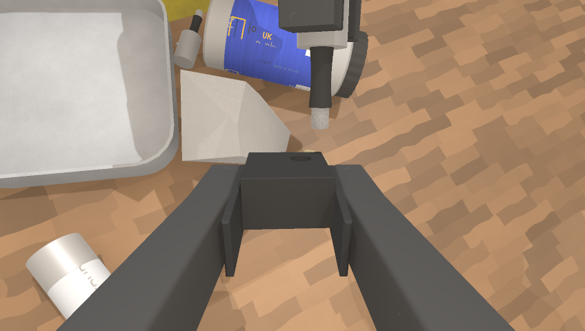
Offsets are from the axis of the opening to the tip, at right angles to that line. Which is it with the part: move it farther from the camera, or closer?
Move it closer to the camera, 11.6 mm.
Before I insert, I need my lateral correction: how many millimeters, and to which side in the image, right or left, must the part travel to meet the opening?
6.5 mm, left
